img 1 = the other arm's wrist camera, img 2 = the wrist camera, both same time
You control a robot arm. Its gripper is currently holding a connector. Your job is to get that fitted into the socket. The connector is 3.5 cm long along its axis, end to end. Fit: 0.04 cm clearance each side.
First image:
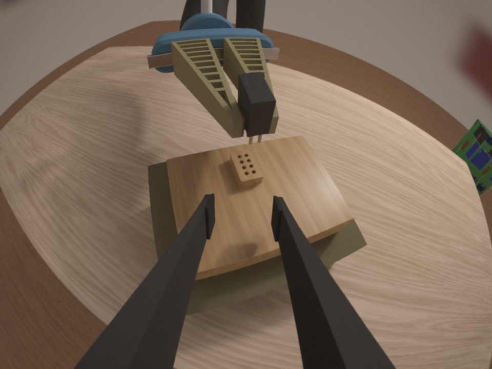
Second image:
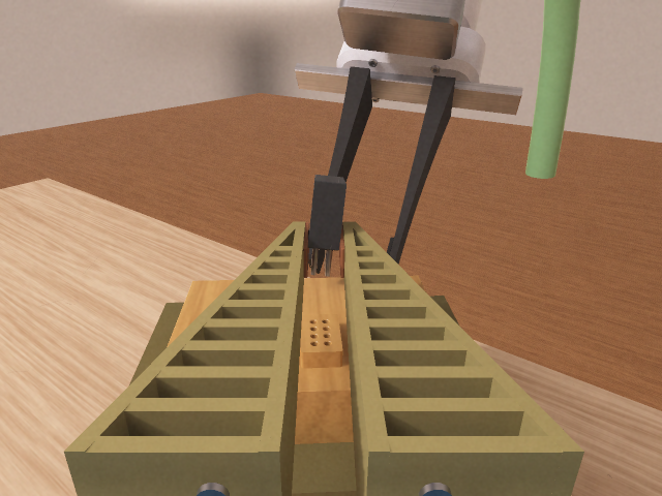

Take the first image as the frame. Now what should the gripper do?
Tilt the connector's upper end 13° away from the viewer, pivoting on its bottom. Roll it 3° anticlockwise, as seen from its upper end. Then push it straight in.
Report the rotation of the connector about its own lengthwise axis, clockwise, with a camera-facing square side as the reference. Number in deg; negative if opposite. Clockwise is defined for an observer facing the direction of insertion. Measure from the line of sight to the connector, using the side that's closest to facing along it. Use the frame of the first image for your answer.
-21
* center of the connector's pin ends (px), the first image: [251, 131]
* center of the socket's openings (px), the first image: [246, 163]
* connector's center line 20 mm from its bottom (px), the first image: [253, 107]
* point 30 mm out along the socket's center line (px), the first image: [251, 130]
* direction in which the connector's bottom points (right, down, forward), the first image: [-0.05, 0.37, 0.93]
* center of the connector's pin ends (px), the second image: [320, 269]
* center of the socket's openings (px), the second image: [320, 332]
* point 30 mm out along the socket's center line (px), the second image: [320, 266]
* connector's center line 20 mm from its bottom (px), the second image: [325, 217]
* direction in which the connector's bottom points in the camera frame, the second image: [-0.11, 0.97, 0.22]
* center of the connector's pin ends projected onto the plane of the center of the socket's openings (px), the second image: [320, 332]
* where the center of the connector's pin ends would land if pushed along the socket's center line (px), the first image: [246, 163]
